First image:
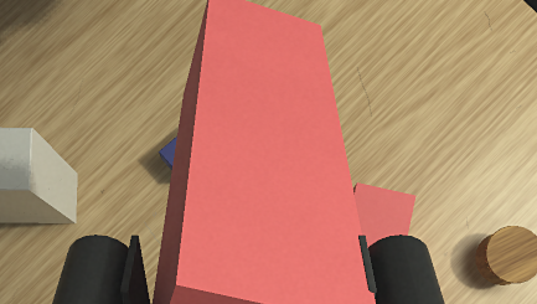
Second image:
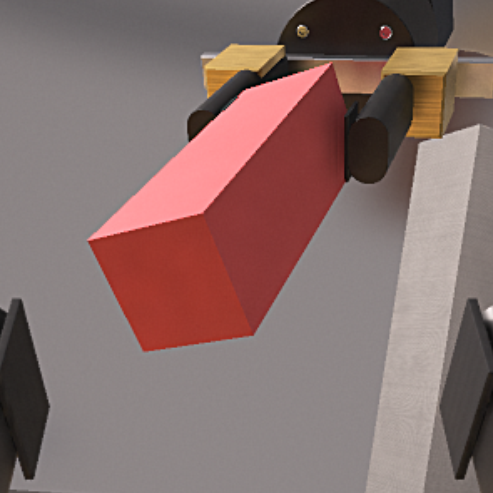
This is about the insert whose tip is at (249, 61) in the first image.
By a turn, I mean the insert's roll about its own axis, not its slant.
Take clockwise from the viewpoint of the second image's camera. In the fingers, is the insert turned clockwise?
No

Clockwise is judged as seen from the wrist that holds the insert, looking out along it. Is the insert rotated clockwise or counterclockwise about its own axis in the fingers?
Clockwise

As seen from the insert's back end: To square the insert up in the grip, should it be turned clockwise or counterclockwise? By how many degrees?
Counterclockwise, 18 deg

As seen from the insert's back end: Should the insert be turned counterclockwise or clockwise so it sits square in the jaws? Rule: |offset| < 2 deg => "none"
Counterclockwise
